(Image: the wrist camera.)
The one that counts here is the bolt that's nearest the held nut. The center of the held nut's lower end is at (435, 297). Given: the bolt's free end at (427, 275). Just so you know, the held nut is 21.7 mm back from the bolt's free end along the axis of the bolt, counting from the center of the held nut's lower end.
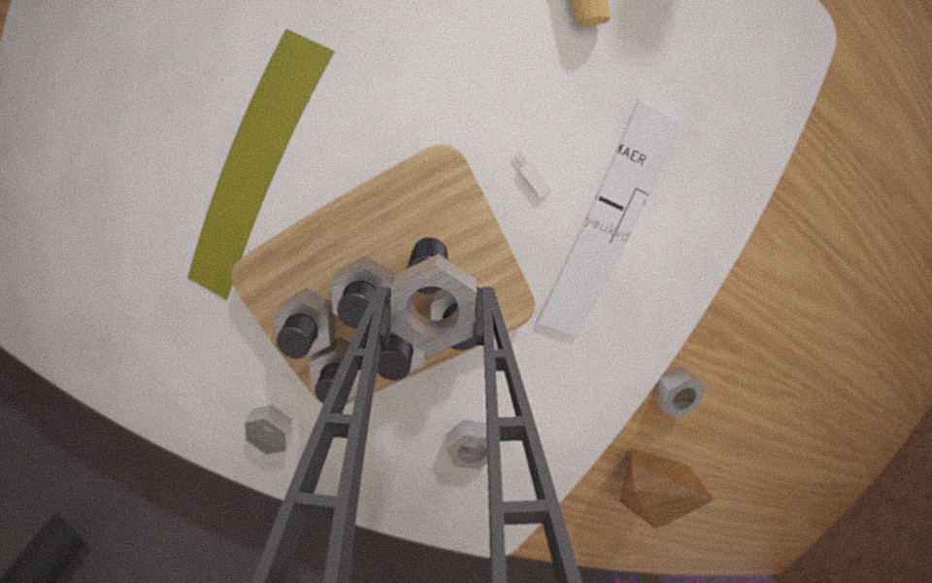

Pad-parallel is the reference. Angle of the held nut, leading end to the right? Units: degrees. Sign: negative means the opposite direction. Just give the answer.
0.8
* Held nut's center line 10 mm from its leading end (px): (433, 307)
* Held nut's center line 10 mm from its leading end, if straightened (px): (435, 310)

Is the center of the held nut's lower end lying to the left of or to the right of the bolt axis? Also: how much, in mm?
Right, 3.5 mm

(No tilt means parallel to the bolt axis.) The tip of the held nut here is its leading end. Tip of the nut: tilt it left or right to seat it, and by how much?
Left by 3.7°

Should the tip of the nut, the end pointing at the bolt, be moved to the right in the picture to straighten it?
No
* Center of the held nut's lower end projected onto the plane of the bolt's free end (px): (436, 273)

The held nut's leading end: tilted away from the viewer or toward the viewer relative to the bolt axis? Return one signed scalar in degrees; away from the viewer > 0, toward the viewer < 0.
4.7
